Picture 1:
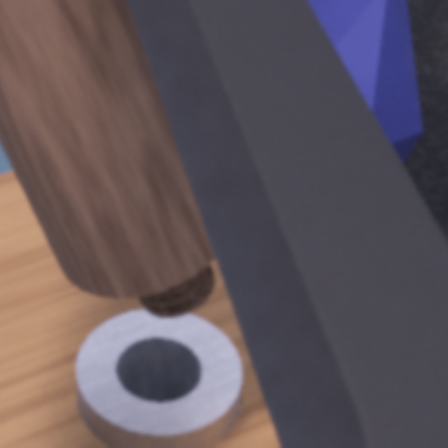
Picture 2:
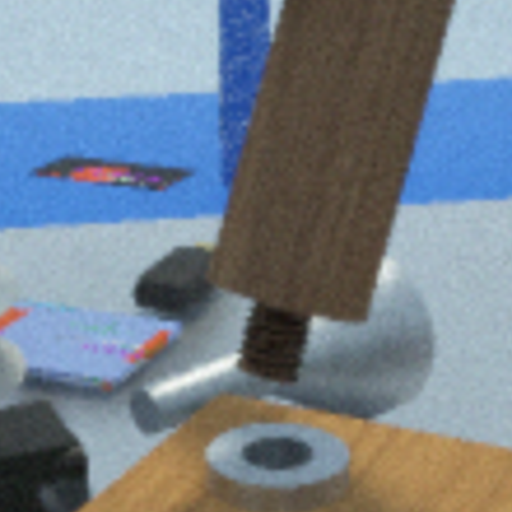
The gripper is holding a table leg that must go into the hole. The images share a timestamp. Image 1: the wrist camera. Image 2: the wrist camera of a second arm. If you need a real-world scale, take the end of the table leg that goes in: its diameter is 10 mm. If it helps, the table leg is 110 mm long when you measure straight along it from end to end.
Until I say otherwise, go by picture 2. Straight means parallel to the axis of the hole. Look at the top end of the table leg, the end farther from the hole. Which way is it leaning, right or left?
Right
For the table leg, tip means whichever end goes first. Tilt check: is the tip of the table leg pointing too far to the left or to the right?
left
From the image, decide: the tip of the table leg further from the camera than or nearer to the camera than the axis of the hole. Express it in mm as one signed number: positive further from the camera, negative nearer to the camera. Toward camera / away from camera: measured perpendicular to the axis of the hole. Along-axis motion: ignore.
-1.5
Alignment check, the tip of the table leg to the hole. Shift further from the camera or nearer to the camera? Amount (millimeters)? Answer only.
further, 1.5 mm
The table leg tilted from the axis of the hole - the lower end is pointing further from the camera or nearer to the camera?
nearer
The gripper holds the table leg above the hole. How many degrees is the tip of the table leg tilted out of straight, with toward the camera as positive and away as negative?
+12.4°
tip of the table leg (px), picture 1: [178, 289]
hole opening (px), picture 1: [158, 369]
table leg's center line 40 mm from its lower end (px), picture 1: [64, 39]
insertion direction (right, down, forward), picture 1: [0.02, 0.88, 0.48]
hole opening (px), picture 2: [277, 453]
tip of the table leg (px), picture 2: [265, 373]
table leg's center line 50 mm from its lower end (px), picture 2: [361, 29]
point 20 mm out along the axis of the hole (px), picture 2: [277, 327]
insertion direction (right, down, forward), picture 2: [0.02, 0.93, 0.36]
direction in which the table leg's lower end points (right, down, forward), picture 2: [-0.25, 0.95, 0.17]
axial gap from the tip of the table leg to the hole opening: 13.4 mm
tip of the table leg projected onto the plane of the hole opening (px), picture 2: [265, 457]
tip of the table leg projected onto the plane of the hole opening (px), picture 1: [177, 369]
